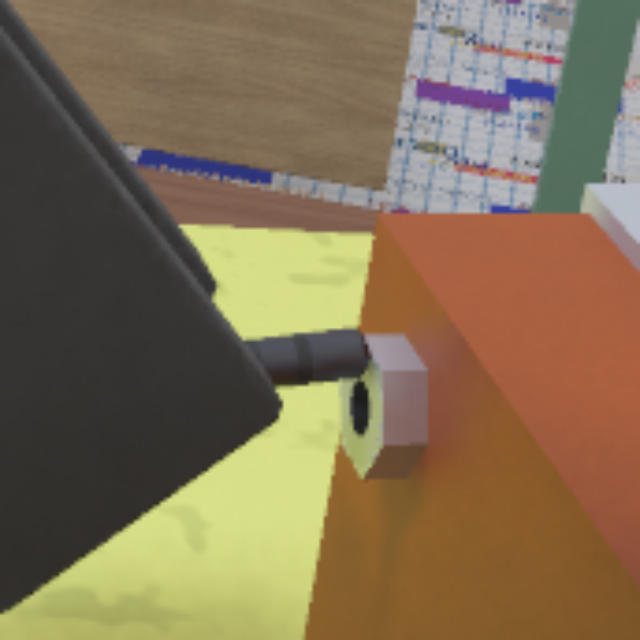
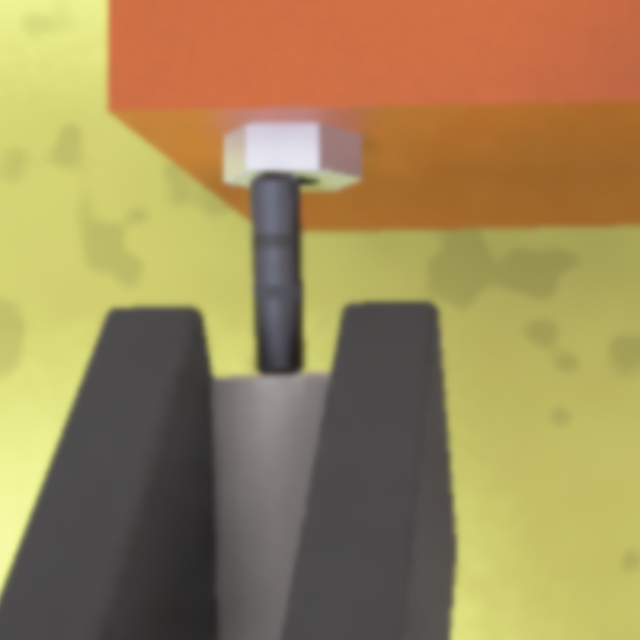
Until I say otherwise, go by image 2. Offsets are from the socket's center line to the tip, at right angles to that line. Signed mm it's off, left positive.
1.3 mm

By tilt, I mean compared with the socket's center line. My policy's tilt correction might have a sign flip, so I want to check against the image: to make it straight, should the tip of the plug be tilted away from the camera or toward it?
The tip should be tilted away from the camera.

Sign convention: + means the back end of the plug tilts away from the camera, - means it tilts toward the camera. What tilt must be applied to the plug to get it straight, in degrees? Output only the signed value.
-6.0

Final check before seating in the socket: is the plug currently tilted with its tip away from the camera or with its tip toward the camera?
It is tilted with its tip 6.0° toward the camera.

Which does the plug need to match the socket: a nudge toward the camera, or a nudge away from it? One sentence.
It needs a nudge away from the camera.
